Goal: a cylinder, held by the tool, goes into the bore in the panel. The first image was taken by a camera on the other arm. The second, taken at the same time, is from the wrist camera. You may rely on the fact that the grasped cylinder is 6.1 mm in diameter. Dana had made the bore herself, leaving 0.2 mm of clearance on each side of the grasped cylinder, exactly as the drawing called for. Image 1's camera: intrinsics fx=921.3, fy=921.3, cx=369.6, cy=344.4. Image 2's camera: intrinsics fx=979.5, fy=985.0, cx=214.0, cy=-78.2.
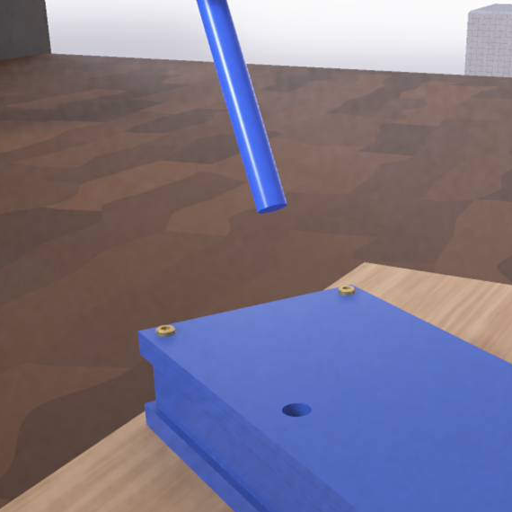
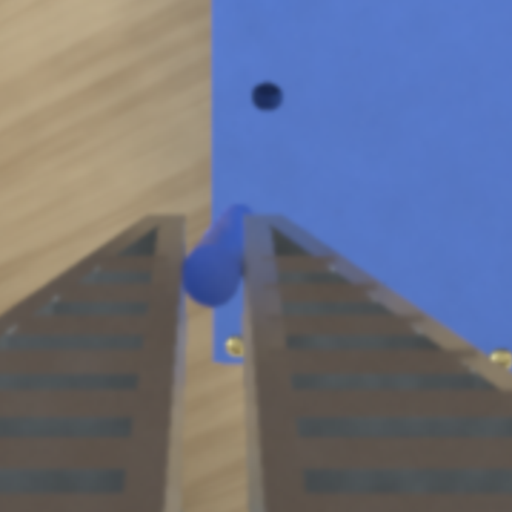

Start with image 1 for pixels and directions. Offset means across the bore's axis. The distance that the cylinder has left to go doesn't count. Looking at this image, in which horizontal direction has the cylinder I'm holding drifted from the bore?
To the left.

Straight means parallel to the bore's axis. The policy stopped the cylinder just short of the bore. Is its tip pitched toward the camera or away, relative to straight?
Its tip is pitched toward the camera.

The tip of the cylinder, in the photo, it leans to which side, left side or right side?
right

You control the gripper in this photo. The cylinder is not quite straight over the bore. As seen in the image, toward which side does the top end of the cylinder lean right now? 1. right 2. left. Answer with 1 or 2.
2

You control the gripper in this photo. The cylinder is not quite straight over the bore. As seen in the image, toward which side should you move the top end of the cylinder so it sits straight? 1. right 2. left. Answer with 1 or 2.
1
